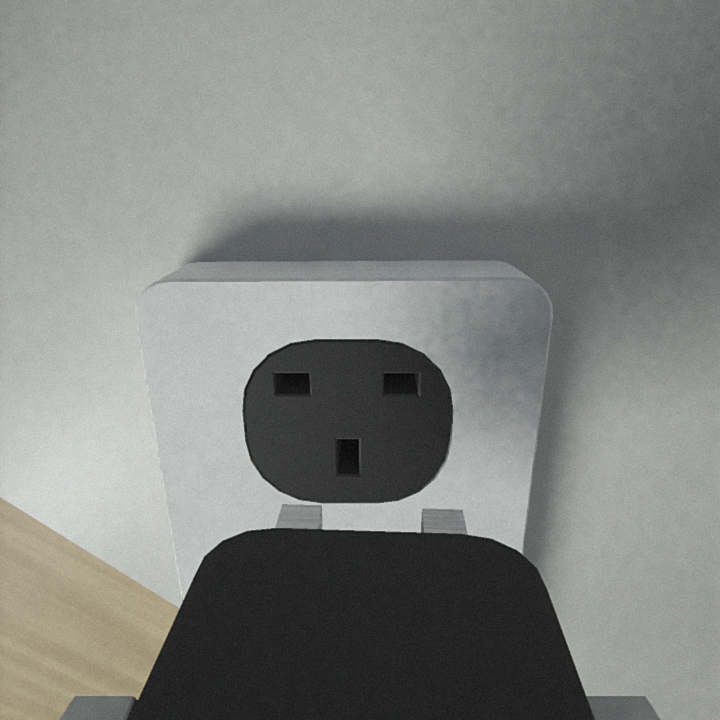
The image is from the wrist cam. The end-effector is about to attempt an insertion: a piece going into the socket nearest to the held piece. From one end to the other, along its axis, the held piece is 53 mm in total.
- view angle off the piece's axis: 43°
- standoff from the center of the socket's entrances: 27.3 mm
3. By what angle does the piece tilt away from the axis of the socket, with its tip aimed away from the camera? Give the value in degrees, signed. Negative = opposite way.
-1
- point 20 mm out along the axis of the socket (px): [342, 480]
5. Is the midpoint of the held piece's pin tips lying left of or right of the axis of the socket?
right
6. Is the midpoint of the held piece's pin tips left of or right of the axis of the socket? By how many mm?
right, 5.5 mm
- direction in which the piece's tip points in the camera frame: [0.05, -0.37, 0.93]
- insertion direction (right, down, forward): [0.02, -0.35, 0.94]
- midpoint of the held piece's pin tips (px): [371, 561]
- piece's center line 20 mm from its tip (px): [366, 674]
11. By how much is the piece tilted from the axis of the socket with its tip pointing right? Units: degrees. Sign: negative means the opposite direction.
1
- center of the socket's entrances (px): [347, 426]
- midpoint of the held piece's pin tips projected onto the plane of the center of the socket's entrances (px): [371, 471]
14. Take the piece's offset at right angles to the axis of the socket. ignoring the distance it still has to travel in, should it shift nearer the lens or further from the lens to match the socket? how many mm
nearer the lens, 10.6 mm
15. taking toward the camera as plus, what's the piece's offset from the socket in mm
-10.6 mm
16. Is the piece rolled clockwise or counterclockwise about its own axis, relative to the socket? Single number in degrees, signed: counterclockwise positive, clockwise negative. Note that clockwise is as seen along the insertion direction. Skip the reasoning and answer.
-1
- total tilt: 2°
